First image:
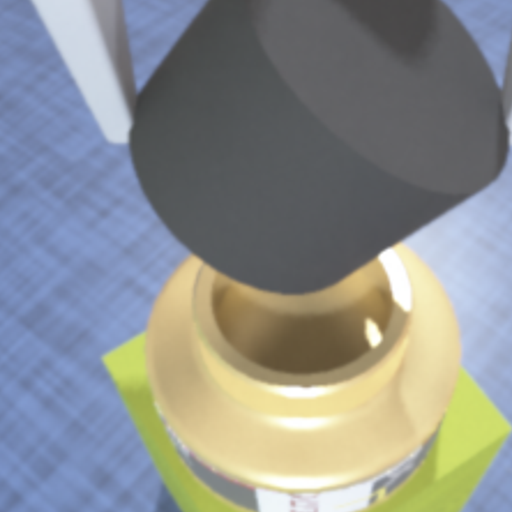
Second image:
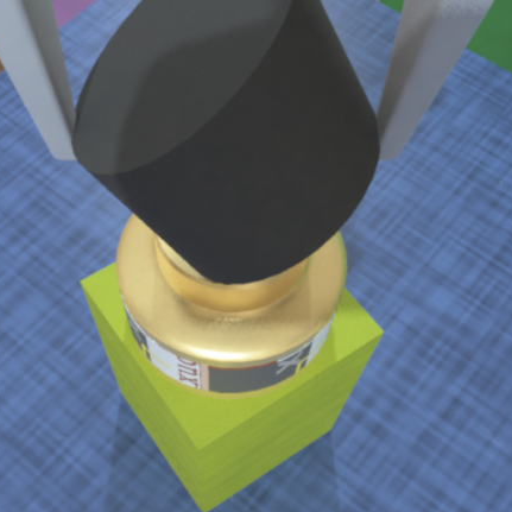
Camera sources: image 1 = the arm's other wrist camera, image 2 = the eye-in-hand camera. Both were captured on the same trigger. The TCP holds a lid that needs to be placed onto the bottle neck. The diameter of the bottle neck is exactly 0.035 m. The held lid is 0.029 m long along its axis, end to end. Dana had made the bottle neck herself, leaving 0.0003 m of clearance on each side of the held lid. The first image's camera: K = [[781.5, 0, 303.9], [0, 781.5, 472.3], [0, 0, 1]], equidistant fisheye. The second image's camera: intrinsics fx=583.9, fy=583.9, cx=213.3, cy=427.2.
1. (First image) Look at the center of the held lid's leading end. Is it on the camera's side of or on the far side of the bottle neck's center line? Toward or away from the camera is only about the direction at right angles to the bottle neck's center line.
far side

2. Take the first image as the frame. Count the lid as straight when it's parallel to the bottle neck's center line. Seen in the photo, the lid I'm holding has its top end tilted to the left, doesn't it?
No

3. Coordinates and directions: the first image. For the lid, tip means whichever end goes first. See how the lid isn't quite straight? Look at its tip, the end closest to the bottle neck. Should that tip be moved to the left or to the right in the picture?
Right

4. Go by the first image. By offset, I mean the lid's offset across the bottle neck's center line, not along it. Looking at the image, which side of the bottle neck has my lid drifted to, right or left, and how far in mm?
Left, 6 mm

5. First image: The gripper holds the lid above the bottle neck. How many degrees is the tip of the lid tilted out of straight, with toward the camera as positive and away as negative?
-6°

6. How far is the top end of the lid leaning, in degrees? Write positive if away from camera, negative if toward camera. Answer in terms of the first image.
-6°
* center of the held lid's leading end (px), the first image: [258, 168]
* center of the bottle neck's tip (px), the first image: [302, 293]
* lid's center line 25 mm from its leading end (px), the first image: [368, 66]
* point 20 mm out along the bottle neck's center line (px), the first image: [302, 213]
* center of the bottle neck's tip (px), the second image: [233, 218]
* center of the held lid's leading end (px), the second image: [272, 186]
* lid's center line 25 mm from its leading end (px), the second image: [188, 75]
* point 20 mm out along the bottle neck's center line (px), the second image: [236, 144]
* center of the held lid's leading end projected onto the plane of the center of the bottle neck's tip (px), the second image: [263, 253]
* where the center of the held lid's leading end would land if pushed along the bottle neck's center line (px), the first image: [264, 247]
